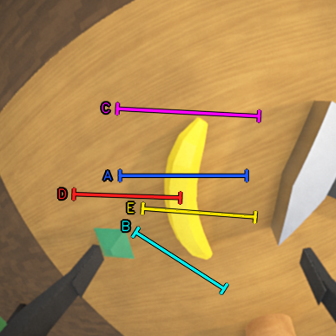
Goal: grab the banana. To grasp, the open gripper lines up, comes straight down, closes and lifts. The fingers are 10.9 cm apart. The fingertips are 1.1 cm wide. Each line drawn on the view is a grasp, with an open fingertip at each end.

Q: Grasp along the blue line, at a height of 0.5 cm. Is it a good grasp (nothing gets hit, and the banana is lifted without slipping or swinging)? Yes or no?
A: Yes
